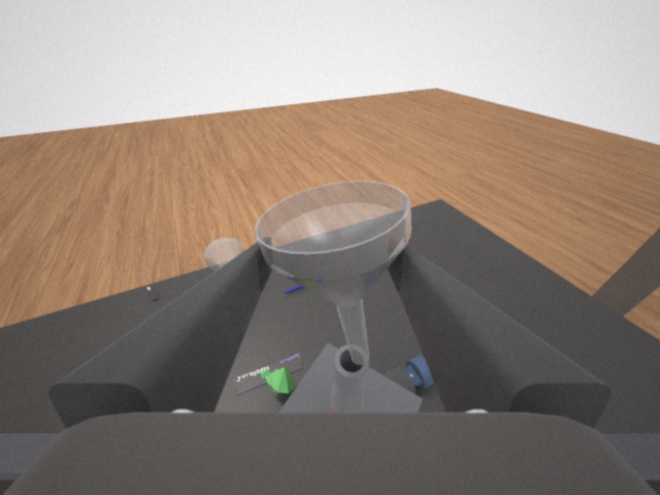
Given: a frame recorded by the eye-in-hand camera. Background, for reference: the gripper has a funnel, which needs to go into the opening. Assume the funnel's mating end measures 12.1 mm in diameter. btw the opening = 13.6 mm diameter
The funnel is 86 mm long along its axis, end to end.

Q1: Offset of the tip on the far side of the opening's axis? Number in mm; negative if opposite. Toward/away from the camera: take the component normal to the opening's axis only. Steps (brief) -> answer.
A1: Tip at [360, 356], opening at [351, 360]
Gap along the axis ≈ 8.7 mm
Pushed straight in, it lands at [359, 364]
Its miss has a component of 2.3 px towards the camera
Scale that way ≈ 1.74 px/mm
Offset = 2.3 / 1.74 = 1.3 mm
Answer: -1.3

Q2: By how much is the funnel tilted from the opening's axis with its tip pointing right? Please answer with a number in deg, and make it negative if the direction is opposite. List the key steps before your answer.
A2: Tip at [360, 356]
50 mm back along its center line: [345, 285]
If it were straight, that would be at [369, 296]
The difference has a component of 25.1 px left
At about 2.39 px/mm, that's 25.1 / 2.39 = 10.5 mm
Its upper end leans asin(10.5 / 50) = 12° that way, so its tip points right
Answer: 12

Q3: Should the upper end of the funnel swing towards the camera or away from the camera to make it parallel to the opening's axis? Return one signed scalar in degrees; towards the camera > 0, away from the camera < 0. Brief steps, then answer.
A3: Tip at [360, 356]
50 mm back along its center line: [345, 285]
If it were straight, that would be at [369, 296]
The difference has a component of 9.5 px away from the camera
At about 1.83 px/mm, that's 9.5 / 1.83 = 5.2 mm
Its upper end leans asin(5.2 / 50) = 6° that way, so its tip points towards the camera
Answer: 6

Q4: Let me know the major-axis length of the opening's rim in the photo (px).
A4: 25 px

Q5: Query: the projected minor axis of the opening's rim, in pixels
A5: 23 px

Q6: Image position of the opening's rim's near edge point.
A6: [349, 372]

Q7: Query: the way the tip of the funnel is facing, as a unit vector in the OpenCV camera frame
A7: [0.19, 0.83, 0.53]

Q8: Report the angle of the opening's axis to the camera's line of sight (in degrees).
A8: 27°

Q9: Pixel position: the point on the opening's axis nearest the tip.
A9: [352, 352]

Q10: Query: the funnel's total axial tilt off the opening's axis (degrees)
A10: 14°
